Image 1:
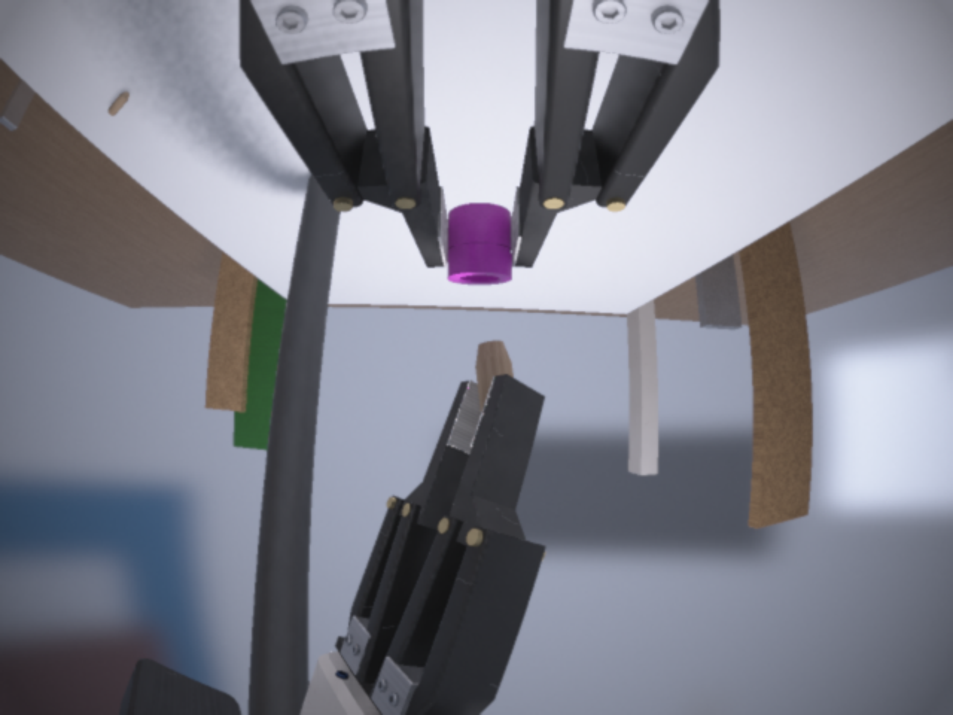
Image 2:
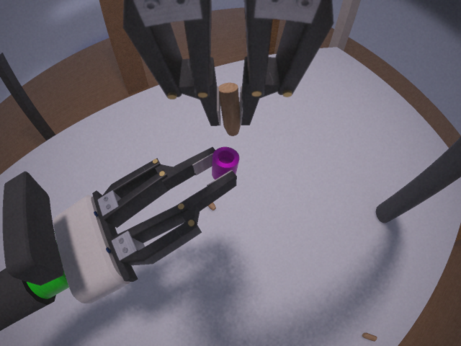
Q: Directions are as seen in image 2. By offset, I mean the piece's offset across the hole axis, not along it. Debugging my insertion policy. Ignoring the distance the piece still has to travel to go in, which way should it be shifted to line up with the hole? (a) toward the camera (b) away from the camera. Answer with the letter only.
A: a
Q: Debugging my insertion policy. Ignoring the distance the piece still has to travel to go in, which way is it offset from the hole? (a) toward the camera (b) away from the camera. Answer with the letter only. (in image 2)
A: b
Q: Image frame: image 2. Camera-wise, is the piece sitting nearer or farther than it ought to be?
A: farther
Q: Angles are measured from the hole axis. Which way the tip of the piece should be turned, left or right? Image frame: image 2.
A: It should be turned to the left.
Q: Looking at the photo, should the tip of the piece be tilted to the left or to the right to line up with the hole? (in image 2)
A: To the left.
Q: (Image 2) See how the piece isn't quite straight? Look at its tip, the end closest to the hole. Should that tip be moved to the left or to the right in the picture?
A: Left
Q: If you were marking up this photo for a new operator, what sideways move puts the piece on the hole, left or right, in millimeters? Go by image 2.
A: Left, 2 mm
